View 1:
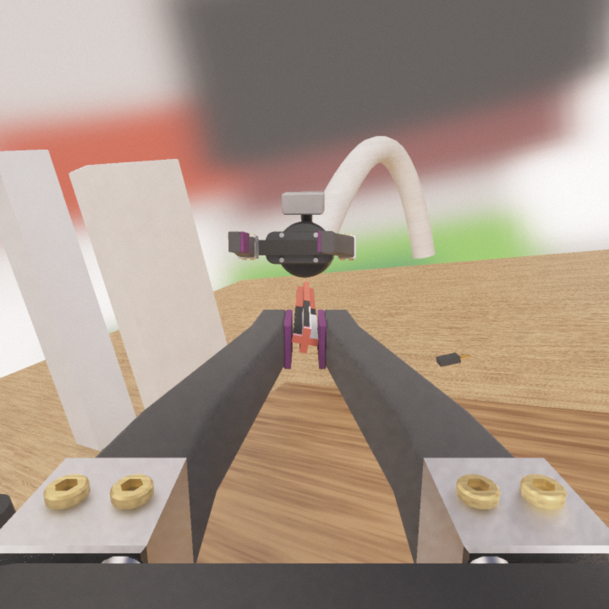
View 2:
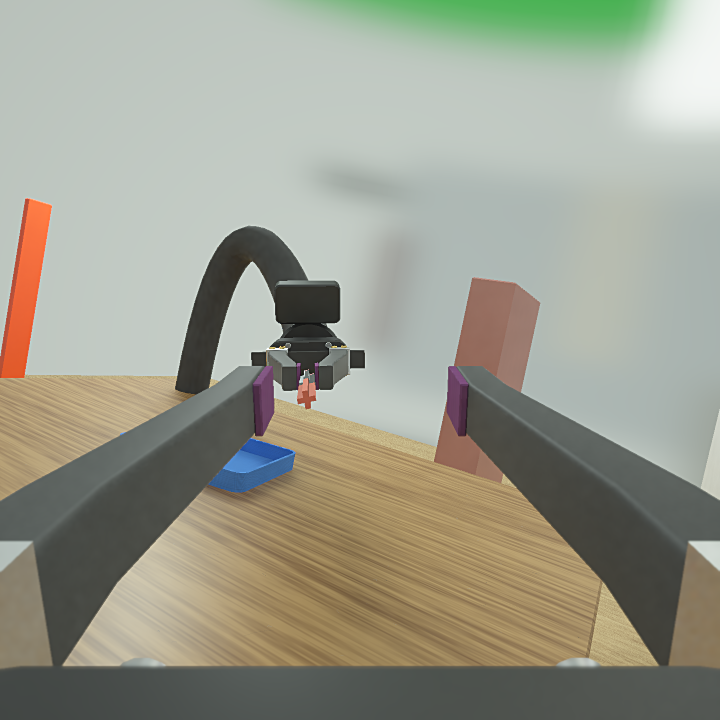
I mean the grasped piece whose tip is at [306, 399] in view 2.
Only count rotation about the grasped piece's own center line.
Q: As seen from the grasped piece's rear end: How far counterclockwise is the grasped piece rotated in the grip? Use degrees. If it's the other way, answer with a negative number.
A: -10
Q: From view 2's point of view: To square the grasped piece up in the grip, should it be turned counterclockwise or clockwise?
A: Clockwise
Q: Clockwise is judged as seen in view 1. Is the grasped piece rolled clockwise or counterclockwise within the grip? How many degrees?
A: Clockwise, 10 degrees
